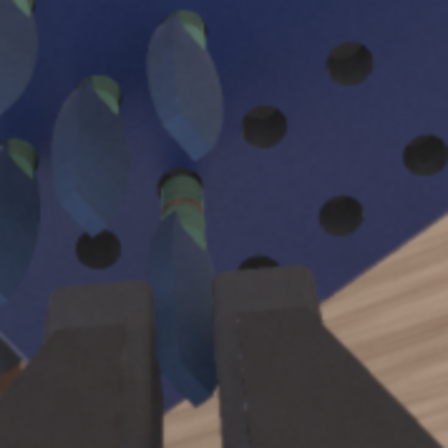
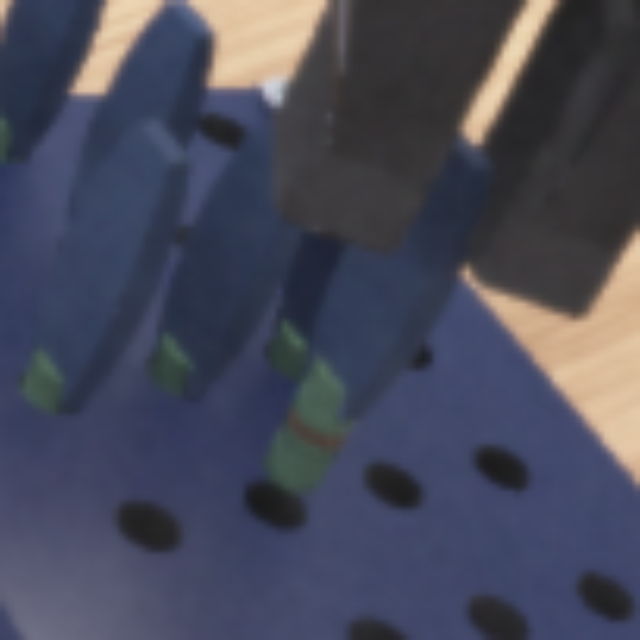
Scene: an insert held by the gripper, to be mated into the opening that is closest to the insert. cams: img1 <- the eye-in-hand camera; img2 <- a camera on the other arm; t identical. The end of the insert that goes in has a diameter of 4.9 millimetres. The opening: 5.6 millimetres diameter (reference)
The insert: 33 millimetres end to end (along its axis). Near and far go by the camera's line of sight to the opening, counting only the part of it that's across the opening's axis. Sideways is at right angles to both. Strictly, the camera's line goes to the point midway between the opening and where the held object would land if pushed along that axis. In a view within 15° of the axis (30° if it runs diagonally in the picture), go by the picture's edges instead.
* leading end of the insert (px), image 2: (291, 472)
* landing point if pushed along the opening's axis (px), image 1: (181, 181)
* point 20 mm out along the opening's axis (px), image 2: (376, 316)
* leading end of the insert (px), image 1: (181, 193)
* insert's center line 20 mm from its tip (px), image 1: (184, 297)
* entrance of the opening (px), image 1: (180, 188)
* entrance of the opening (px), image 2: (276, 505)
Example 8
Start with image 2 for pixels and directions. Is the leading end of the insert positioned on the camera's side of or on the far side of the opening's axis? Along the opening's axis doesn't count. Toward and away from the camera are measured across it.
far side
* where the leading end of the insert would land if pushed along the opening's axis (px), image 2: (278, 497)
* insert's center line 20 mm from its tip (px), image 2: (393, 280)
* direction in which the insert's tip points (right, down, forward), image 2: [-0.32, 0.68, 0.66]
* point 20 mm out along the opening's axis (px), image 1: (183, 289)
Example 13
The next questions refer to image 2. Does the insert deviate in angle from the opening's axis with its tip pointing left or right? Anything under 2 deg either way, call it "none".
none
